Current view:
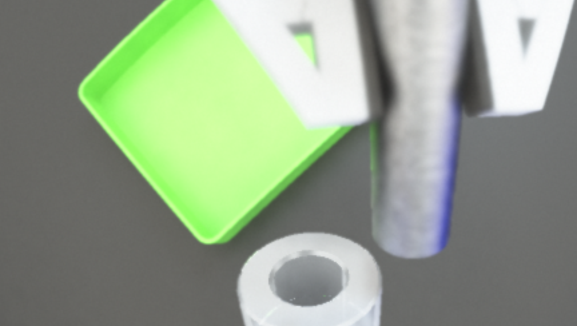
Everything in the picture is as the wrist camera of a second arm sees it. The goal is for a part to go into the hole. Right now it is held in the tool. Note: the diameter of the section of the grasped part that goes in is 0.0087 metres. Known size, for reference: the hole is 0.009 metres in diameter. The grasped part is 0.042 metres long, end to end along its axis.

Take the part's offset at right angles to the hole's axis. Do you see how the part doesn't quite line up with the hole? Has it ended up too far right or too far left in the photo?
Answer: It's ended up too far right.

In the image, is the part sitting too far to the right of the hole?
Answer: Yes
